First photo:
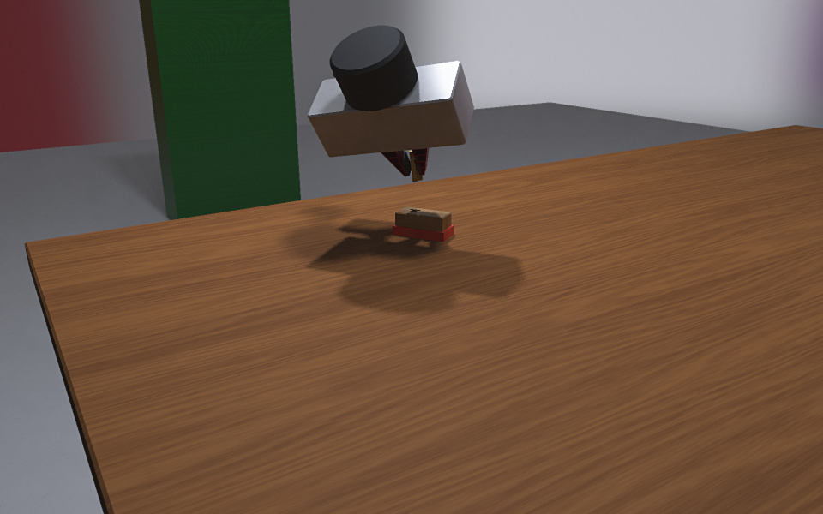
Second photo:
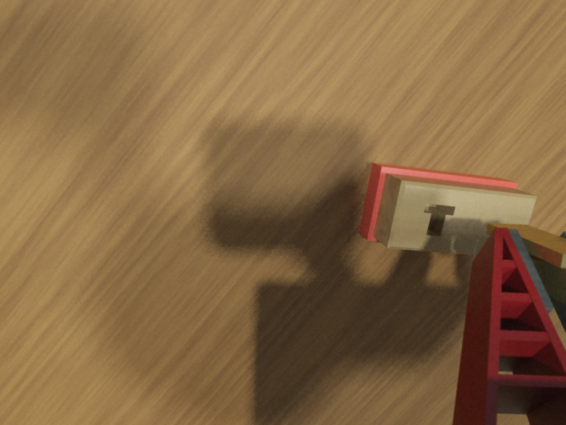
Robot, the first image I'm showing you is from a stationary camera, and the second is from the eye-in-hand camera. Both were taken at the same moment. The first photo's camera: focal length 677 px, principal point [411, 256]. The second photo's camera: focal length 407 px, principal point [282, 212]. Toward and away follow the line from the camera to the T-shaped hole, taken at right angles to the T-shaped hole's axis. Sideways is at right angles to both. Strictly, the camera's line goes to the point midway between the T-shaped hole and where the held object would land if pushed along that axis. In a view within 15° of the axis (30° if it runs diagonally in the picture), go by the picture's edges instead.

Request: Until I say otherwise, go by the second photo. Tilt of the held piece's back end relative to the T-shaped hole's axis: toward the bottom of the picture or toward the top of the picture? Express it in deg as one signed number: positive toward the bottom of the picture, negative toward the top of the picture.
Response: -1
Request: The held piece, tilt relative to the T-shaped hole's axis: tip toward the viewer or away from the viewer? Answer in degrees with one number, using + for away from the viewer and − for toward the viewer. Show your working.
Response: If it were straight, the held piece would be seen about 42° from end-on
It's seen about 32° from end-on
Its back end leans 42 - 32 = 10° toward the viewer, so its tip points away from the viewer
Answer: 10
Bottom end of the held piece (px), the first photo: [416, 181]
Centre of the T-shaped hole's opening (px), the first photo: [413, 210]
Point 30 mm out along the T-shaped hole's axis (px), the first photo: [413, 181]
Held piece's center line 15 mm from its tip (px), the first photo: [414, 166]
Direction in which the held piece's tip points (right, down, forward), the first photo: [0.11, 0.97, 0.20]
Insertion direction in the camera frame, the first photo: [0.00, 0.94, 0.34]
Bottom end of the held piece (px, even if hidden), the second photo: [503, 242]
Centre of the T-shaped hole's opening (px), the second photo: [437, 220]
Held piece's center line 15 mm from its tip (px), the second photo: [538, 259]
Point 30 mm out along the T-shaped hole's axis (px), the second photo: [494, 253]
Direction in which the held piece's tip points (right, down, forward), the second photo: [-0.01, -0.18, 0.98]
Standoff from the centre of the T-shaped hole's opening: 29.9 mm
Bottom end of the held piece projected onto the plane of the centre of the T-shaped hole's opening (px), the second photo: [444, 211]
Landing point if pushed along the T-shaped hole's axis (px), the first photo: [416, 210]
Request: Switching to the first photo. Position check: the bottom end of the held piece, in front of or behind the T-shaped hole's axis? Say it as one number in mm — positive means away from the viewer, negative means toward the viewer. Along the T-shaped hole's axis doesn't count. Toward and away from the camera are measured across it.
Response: 2.3
